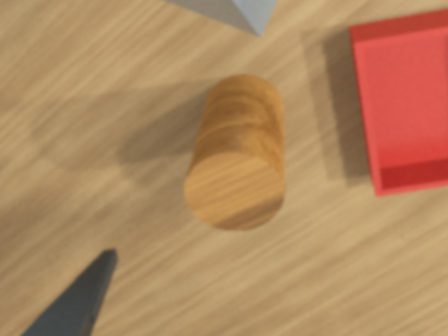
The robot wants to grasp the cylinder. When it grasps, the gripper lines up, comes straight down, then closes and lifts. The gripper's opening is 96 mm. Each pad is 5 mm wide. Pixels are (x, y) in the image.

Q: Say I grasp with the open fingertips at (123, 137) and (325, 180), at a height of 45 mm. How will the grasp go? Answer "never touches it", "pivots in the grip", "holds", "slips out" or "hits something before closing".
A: holds
